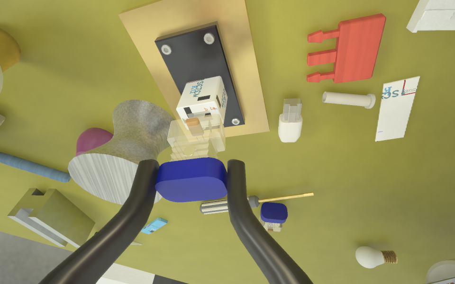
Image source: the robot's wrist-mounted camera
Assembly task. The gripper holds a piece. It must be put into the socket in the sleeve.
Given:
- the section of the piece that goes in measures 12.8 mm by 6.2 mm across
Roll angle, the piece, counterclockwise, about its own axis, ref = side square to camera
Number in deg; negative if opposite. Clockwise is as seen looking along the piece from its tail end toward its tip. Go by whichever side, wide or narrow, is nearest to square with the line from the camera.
22
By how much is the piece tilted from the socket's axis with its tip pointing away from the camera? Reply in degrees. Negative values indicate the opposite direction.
-3
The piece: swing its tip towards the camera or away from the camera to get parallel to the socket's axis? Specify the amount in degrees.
Away, 3°
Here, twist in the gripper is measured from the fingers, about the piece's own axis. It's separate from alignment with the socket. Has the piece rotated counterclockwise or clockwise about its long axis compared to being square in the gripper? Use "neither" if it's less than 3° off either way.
Counterclockwise
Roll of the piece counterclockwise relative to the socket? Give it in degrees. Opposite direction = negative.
-4
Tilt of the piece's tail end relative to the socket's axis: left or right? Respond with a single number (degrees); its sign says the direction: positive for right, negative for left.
6
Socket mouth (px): [200, 116]
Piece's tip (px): [199, 117]
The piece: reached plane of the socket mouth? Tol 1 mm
Yes
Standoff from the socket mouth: 0.5 mm
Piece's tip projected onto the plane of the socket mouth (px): [200, 117]
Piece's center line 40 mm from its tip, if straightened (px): [184, 174]
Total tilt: 7°
